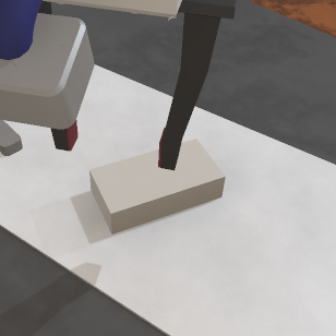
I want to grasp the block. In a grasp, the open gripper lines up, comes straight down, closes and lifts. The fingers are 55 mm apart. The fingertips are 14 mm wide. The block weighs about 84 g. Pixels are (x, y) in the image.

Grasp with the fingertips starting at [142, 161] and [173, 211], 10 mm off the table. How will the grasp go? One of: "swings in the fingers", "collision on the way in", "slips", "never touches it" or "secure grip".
secure grip
